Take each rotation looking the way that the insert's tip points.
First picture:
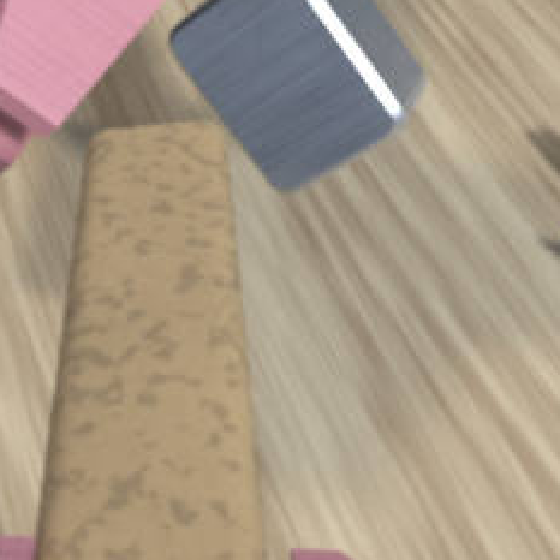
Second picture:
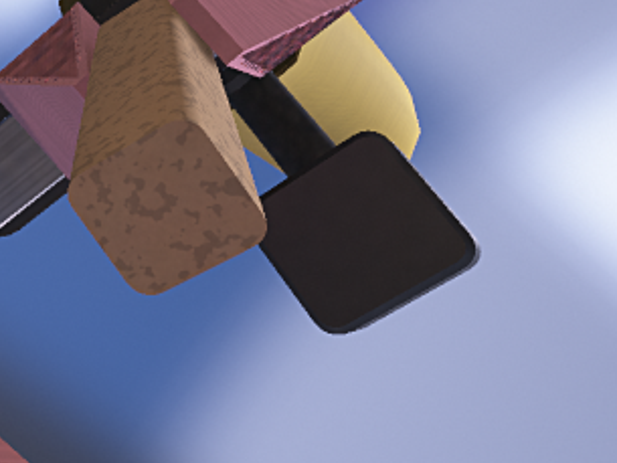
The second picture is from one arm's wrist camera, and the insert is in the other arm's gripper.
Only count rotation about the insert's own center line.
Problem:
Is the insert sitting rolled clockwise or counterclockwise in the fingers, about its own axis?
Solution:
Counterclockwise
